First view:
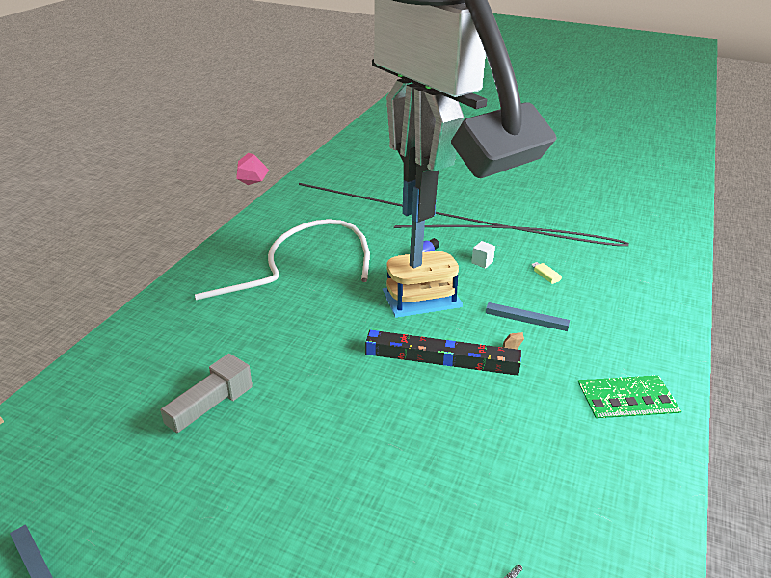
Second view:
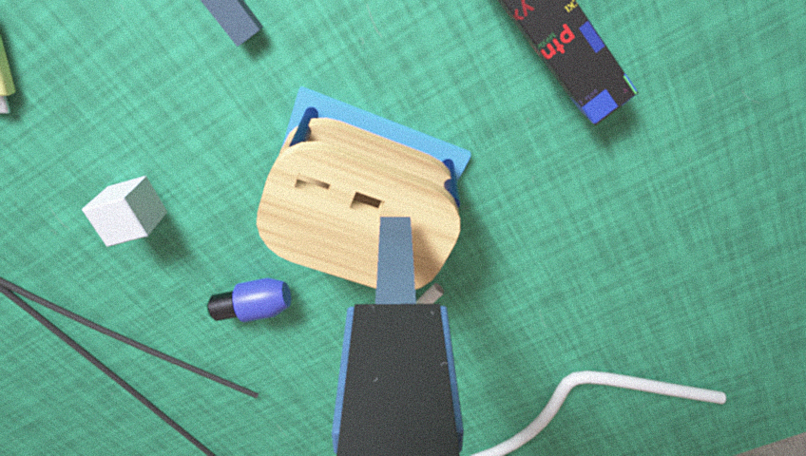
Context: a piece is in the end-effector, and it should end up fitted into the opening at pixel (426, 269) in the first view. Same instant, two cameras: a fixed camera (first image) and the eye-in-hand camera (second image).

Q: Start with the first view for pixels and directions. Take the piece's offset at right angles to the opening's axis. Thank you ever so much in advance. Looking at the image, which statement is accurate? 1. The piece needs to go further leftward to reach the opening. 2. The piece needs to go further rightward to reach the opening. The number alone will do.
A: 2
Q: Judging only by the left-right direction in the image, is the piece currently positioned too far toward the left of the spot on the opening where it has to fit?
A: Yes
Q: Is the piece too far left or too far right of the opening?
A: left
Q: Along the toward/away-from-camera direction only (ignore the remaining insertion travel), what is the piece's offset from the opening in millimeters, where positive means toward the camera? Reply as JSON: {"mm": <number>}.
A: {"mm": 2.8}
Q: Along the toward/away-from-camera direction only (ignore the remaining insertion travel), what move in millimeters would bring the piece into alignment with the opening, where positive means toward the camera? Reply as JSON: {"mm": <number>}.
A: {"mm": -2.8}
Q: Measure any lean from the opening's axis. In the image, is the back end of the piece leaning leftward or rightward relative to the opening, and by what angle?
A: Rightward, 2°
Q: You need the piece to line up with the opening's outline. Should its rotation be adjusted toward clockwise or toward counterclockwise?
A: It should be adjusted toward clockwise.
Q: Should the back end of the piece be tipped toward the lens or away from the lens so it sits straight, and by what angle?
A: Away from the lens, 5°
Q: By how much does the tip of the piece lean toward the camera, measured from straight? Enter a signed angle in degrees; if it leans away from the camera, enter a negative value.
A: -5°
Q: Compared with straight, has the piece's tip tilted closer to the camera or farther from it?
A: Farther from the camera.
